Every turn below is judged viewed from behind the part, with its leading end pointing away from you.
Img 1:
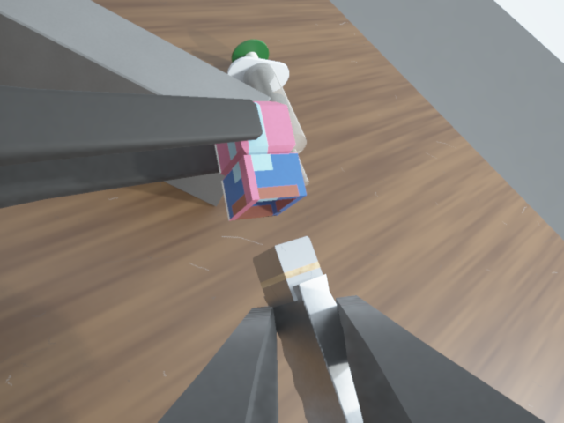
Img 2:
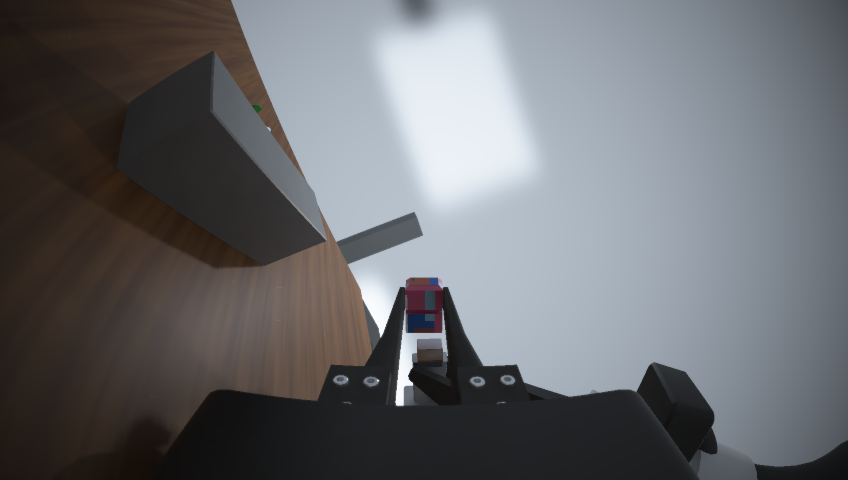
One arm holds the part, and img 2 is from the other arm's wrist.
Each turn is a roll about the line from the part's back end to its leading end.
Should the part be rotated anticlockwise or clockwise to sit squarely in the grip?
Anticlockwise
